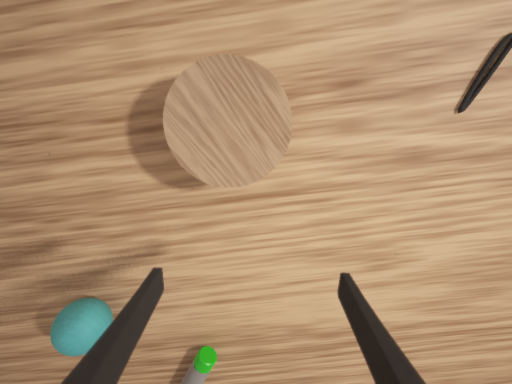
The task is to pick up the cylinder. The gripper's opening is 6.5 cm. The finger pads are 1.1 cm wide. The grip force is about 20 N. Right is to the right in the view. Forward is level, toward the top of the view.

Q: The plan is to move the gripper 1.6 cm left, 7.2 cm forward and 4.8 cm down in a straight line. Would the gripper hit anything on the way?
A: No
